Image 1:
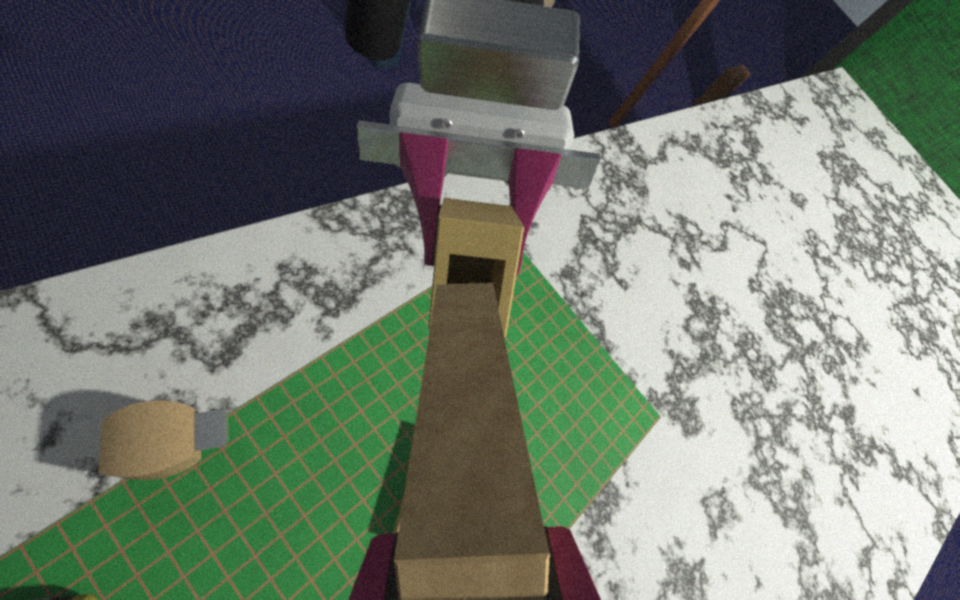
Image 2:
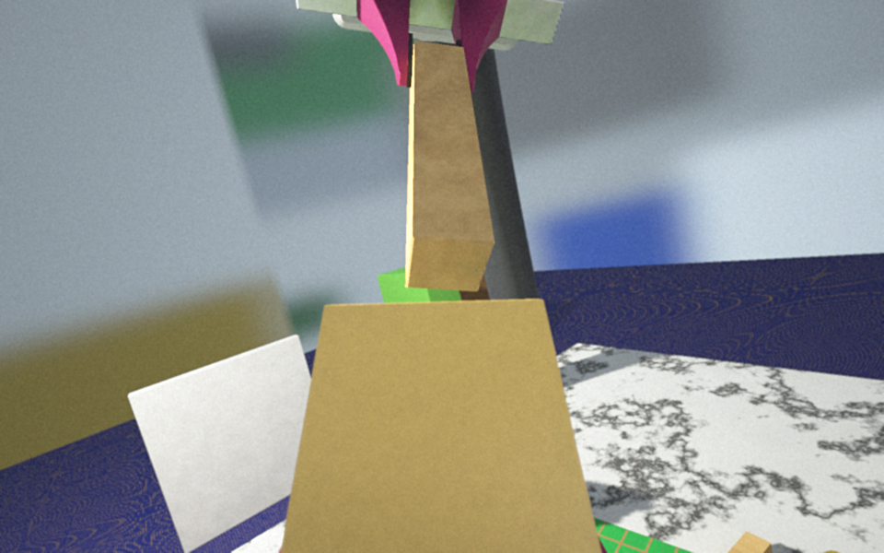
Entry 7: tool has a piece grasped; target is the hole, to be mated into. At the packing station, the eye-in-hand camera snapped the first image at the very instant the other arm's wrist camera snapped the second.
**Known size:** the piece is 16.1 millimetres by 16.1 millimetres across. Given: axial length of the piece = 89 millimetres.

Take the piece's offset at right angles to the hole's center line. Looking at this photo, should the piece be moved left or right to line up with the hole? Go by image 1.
It should be moved right.
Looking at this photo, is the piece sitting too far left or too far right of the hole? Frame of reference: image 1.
It's sitting too far left.
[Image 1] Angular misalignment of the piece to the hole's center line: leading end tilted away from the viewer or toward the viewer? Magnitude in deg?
0°
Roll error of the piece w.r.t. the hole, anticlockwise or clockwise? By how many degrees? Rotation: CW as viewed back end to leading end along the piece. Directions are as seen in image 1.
anticlockwise, 8°
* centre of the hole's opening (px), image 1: [474, 283]
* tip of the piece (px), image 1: [465, 309]
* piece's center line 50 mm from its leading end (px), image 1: [468, 407]
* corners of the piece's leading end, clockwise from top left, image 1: [436, 284], [492, 282], [493, 333], [439, 335]
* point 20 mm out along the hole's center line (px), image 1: [476, 305]
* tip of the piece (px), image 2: [447, 267]
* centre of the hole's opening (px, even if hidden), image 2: [434, 373]
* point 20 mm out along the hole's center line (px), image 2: [432, 281]
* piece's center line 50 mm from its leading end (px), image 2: [439, 132]
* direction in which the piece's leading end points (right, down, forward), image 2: [0.04, 0.78, -0.63]
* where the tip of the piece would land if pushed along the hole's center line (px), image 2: [453, 373]
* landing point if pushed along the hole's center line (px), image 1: [465, 283]
